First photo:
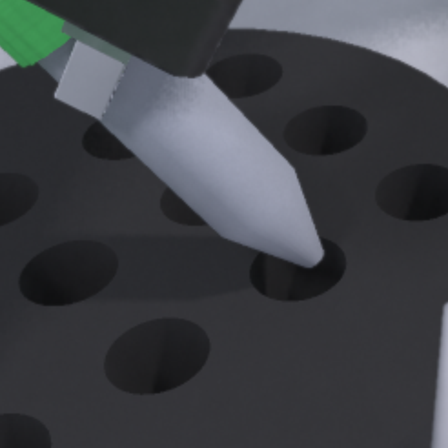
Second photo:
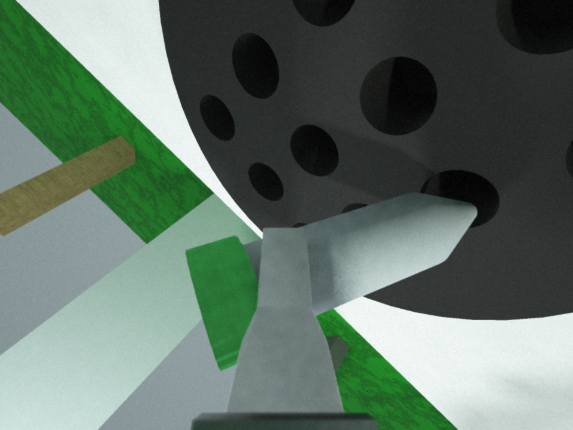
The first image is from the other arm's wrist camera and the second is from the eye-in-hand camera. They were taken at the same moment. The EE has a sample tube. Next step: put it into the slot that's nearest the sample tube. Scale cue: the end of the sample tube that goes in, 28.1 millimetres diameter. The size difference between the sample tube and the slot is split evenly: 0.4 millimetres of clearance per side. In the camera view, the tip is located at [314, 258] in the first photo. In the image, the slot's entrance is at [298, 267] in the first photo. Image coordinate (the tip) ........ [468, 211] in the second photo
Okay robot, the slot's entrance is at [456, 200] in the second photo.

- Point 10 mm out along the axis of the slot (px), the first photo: [292, 242]
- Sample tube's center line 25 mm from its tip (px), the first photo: [257, 201]
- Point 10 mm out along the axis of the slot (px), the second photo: [450, 214]
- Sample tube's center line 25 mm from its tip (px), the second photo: [420, 228]
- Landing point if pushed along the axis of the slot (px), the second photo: [470, 206]
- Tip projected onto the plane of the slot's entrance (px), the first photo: [316, 267]
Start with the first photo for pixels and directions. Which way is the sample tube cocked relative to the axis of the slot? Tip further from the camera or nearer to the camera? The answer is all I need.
Nearer
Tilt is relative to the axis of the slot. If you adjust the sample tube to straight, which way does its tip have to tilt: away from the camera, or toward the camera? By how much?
Away from the camera, 12 degrees
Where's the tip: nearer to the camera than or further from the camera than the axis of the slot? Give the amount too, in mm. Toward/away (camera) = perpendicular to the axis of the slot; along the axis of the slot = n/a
Nearer, 1.7 mm
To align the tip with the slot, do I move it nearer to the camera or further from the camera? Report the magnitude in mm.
Further, 1.7 mm
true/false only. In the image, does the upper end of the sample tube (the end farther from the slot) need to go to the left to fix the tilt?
false
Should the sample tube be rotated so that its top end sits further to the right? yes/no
yes
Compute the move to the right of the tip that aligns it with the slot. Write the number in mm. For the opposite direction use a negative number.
-5.2
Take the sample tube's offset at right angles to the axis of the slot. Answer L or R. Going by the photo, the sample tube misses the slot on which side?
R
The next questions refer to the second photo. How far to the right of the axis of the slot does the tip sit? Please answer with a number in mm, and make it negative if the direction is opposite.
5.4
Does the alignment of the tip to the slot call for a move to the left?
Yes
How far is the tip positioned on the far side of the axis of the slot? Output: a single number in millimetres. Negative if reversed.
0.7
